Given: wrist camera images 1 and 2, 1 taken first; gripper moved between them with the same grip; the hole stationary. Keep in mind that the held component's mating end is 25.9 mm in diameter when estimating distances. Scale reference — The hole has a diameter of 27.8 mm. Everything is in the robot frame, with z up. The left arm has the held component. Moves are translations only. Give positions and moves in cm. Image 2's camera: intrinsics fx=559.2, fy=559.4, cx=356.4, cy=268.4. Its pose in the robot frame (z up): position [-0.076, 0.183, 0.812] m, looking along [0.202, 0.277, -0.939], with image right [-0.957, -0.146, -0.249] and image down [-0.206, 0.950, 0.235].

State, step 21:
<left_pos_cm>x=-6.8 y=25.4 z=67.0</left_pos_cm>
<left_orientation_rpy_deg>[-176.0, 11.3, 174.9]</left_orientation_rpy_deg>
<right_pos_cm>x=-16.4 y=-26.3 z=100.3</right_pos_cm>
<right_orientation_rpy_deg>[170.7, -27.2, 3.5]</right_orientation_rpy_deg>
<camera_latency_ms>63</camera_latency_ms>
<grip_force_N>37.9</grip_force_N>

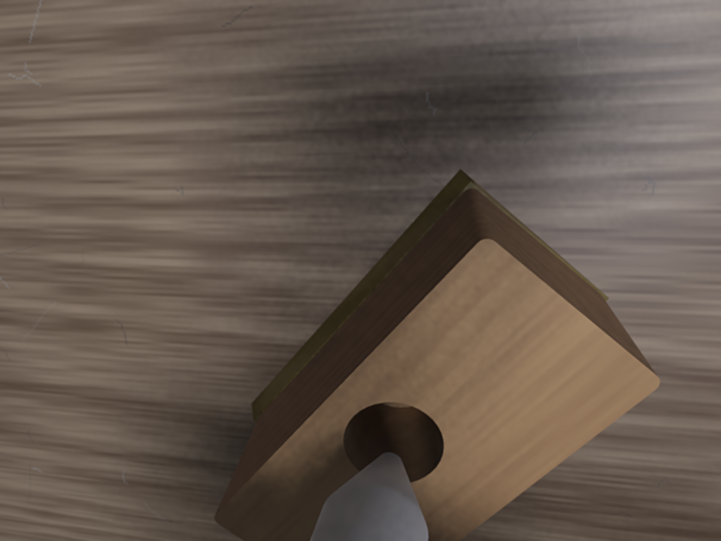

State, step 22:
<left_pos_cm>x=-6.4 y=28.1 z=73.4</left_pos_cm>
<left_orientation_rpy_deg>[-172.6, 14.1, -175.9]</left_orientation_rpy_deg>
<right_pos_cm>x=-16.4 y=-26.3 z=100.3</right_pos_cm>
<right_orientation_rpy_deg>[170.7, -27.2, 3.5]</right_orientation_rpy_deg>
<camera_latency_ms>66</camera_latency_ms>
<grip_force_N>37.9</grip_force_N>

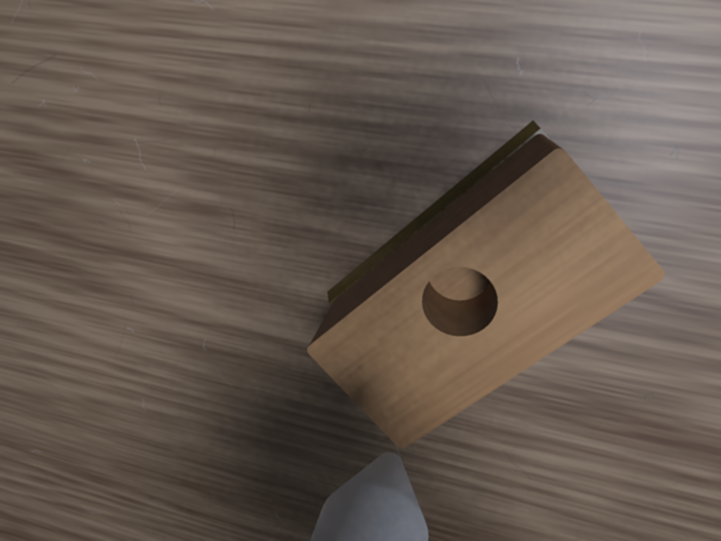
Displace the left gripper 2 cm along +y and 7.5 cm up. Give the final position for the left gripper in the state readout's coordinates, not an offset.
x=-6.4 y=30.1 z=80.9

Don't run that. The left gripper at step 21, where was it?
x=-6.8 y=25.4 z=67.0

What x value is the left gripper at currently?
-6.4 cm

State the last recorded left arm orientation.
[-172.6, 14.1, -175.9]
